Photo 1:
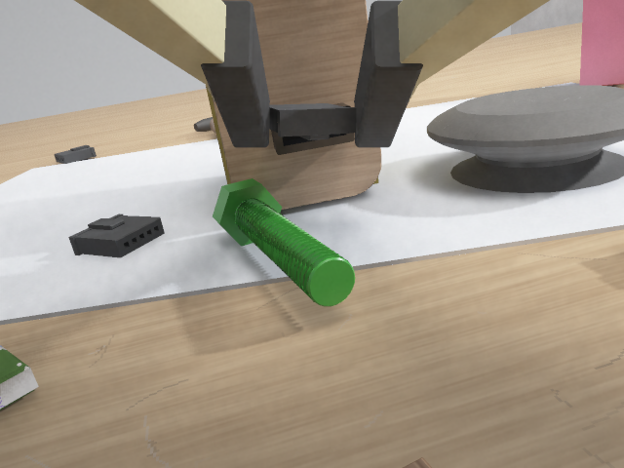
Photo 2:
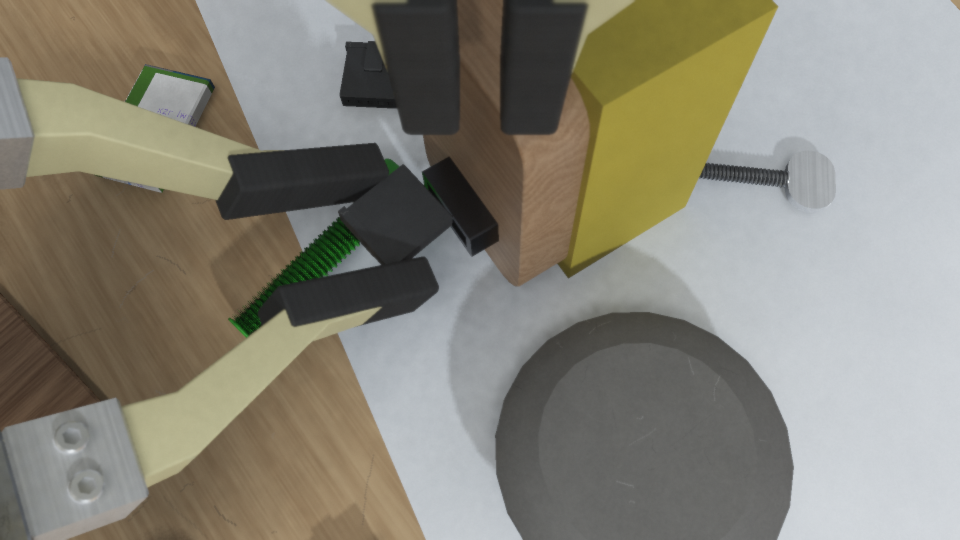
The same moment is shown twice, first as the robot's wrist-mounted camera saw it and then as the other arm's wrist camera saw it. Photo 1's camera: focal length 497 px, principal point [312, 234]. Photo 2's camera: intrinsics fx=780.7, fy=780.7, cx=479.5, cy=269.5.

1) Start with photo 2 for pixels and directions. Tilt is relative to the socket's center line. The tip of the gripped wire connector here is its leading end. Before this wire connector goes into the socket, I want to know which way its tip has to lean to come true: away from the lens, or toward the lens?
Toward the lens
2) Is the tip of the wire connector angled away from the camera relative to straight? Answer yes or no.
yes
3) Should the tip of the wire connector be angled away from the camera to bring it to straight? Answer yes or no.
no
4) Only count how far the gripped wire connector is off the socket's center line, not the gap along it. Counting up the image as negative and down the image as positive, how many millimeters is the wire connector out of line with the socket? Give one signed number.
-6 mm
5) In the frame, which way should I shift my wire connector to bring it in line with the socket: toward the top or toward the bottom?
bottom
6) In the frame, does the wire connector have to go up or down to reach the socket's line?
It has to go down in the frame.
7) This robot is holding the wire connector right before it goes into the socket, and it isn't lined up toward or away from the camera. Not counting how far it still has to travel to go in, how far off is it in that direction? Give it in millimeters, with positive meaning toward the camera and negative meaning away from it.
+3 mm
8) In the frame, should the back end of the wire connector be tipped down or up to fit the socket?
up
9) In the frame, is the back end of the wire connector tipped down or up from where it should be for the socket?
down
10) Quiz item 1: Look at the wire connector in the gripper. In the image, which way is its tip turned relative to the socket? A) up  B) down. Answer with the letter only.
A
